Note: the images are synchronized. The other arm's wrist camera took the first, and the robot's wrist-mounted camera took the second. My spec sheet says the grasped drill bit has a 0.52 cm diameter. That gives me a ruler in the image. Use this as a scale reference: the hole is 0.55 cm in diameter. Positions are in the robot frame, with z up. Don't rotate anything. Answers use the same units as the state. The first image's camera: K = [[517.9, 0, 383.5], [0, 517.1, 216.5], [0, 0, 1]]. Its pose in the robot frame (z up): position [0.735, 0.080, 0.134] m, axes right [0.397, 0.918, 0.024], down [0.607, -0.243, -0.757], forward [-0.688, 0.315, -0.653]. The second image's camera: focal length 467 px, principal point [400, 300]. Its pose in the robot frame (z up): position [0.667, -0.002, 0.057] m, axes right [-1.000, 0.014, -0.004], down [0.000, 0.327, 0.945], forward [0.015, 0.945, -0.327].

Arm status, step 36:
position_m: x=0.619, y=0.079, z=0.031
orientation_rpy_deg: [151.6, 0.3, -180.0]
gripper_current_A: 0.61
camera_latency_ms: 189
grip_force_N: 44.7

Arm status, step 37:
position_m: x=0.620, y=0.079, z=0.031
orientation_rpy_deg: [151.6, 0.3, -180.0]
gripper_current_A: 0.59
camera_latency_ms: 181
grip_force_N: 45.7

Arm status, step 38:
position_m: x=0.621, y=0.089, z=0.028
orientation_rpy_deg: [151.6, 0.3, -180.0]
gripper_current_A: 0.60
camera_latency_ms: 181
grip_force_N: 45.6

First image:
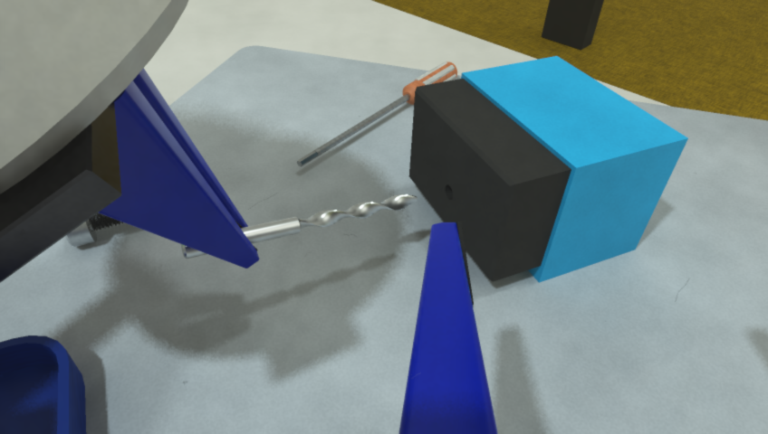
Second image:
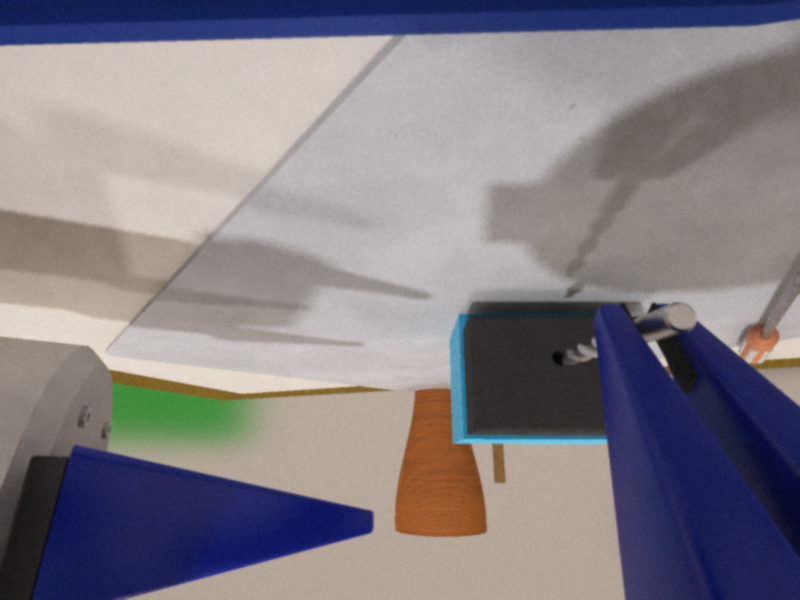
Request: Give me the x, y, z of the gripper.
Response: x=0.621, y=0.089, z=0.028
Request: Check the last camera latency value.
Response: 181 ms
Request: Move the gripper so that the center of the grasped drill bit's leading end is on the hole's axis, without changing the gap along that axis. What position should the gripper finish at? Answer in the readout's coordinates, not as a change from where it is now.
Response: x=0.619, y=0.089, z=0.025
